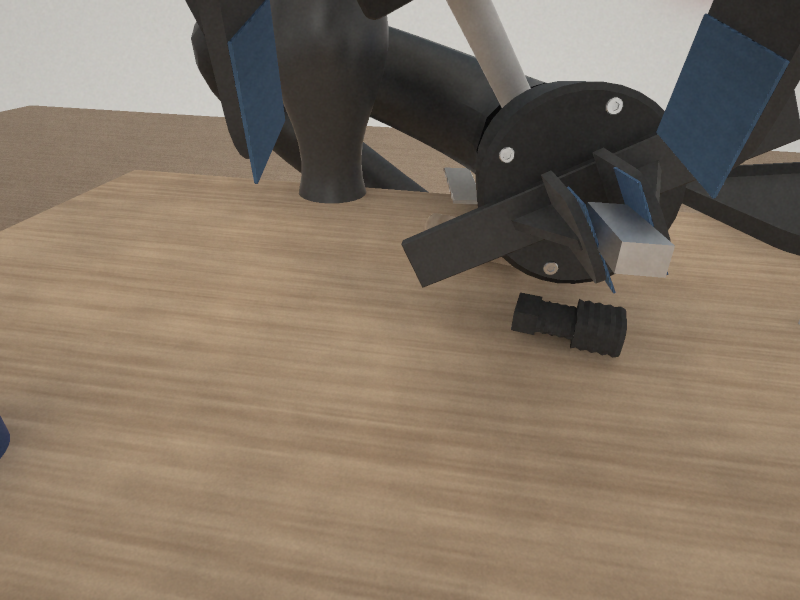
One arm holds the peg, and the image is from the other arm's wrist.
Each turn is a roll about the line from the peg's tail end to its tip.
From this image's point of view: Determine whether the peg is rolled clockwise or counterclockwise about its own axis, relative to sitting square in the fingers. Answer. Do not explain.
Clockwise
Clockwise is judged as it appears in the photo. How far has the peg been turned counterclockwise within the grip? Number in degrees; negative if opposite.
-28.4
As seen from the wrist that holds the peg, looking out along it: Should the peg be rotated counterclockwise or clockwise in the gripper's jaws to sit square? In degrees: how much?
28.4 deg clockwise
